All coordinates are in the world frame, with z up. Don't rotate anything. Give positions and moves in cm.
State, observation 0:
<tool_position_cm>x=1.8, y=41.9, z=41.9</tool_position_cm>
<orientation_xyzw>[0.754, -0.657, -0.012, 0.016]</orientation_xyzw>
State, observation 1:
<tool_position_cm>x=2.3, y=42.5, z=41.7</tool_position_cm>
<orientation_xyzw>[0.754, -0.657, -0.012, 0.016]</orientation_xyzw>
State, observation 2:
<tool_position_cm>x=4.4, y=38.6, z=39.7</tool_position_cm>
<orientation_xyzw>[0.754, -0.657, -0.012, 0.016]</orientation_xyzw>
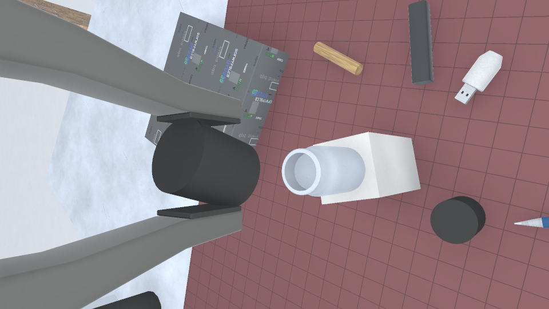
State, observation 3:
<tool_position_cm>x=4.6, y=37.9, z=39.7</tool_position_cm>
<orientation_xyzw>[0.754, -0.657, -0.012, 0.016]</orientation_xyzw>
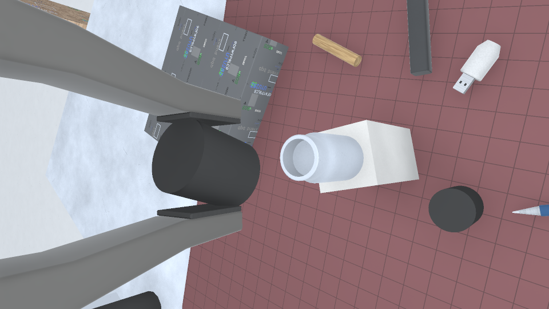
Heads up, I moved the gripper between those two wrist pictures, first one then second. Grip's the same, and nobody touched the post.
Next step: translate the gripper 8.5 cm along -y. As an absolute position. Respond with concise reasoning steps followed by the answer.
Now at x=4.6, y=37.9, z=39.7
Move by x=0.0, y=-8.5, z=0.0
x: 4.6 + 0.0 = 4.6
y: 37.9 - 8.5 = 29.4
z: 39.7 + 0.0 = 39.7
So: x=4.6, y=29.4, z=39.7
